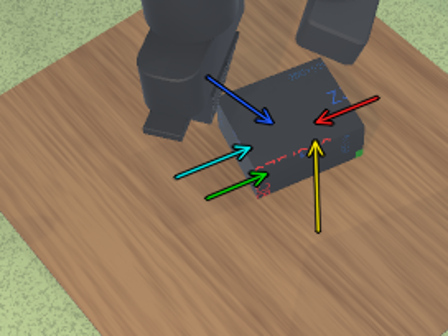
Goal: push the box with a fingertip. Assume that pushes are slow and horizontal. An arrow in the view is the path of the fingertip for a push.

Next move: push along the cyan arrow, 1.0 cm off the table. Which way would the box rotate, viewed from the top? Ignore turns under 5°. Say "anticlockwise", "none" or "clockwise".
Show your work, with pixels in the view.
The push goes from (176, 177) to (249, 147).
In the view, it goes mostly right.
The center of mass is at (289, 126). Projected to the push's height, it's at (289, 132).
The push's line passes through the center of mass.
Pushing right, through the center of mass, slides it with almost no turn.
Answer: none
